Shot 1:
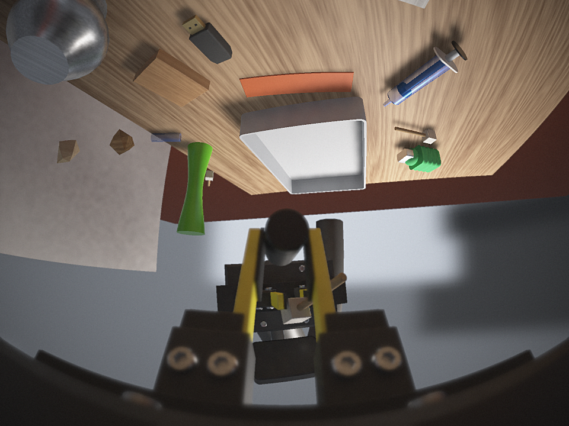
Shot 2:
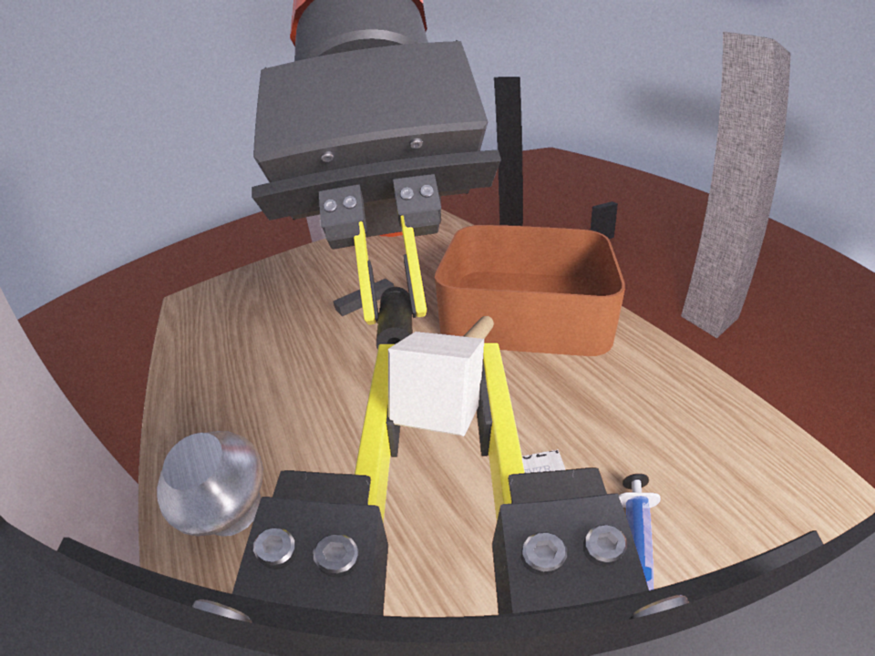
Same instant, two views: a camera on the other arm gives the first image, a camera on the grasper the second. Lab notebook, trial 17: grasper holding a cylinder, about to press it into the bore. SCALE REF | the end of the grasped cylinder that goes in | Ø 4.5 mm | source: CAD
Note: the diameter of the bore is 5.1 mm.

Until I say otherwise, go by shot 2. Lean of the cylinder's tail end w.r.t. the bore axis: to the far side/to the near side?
Near side

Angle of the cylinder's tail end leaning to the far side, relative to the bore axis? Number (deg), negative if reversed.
-21

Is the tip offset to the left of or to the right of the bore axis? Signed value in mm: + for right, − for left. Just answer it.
30

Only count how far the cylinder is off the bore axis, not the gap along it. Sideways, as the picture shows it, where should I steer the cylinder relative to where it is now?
Further left

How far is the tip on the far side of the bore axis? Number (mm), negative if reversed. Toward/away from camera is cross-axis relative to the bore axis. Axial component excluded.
-9

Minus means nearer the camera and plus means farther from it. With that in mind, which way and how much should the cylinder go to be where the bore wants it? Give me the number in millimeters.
+9 mm

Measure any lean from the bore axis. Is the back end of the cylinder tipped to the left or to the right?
left

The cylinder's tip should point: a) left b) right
a

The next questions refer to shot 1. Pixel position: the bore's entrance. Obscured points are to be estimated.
(280, 250)

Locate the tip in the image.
(343, 276)

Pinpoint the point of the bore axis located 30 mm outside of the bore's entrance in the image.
(277, 260)

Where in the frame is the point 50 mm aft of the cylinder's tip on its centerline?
(297, 309)

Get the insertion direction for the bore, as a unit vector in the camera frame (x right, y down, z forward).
[0.07, -0.32, -0.95]

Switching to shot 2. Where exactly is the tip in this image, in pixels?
(486, 323)

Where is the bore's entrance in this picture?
(394, 343)

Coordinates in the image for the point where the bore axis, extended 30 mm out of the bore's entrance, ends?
(393, 402)

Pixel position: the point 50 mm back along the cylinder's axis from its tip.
(442, 374)

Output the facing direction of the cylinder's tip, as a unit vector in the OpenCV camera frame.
[0.27, -0.20, 0.94]

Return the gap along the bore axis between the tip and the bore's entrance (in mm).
11 mm

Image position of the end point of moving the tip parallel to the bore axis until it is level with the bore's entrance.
(480, 306)

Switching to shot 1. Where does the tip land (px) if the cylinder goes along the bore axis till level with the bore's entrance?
(351, 274)
